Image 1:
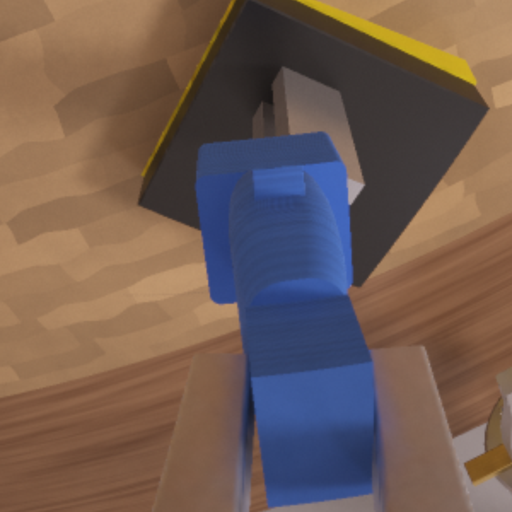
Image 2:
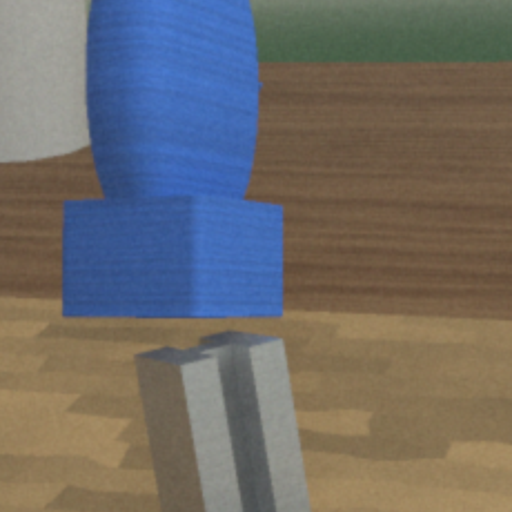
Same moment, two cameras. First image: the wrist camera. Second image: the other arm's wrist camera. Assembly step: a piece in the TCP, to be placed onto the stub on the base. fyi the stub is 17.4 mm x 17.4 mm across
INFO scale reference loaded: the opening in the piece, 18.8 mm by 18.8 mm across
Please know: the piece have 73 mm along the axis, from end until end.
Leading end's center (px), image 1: [269, 198]
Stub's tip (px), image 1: [308, 201]
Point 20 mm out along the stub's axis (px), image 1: [316, 261]
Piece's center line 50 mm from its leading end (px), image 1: [295, 334]
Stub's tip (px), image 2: [206, 346]
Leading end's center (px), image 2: [174, 317]
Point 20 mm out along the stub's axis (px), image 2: [185, 219]
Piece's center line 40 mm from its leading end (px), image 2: [176, 69]
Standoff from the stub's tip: 4.1 mm
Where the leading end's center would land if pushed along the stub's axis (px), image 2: [179, 342]
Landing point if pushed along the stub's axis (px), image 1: [268, 186]
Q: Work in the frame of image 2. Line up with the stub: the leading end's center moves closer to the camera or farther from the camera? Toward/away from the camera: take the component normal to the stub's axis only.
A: Closer
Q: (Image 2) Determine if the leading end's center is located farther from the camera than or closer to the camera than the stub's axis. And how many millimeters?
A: Farther, 8.4 mm
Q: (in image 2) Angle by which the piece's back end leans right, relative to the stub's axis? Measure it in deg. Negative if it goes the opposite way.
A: 10
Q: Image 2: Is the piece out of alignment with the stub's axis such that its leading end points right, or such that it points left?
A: Left
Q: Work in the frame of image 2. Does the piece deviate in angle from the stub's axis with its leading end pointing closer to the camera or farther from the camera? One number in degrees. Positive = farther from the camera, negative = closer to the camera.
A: -8
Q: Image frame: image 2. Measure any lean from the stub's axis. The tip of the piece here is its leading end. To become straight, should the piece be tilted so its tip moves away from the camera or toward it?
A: It should be tilted so its tip moves away from the camera.
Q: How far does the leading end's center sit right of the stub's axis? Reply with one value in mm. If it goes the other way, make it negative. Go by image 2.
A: -4.1
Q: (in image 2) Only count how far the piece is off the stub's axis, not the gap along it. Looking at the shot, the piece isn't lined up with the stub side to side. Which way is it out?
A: Left
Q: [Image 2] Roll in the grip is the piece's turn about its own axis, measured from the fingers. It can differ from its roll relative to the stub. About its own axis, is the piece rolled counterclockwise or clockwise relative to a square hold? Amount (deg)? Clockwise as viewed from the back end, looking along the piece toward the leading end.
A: Counterclockwise, 2°
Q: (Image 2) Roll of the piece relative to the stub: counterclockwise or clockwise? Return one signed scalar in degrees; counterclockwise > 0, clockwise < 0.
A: 32
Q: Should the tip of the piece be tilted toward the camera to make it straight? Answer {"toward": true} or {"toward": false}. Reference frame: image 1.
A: {"toward": true}
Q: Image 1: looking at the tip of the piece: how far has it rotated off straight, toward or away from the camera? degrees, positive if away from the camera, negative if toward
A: +12°
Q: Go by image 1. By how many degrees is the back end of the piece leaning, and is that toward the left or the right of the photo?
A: 4°, toward the right.
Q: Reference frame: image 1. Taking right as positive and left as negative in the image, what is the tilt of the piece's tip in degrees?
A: -4°
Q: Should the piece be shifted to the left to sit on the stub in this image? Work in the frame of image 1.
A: No
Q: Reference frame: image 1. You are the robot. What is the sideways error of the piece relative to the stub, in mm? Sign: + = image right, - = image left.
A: -8.1 mm
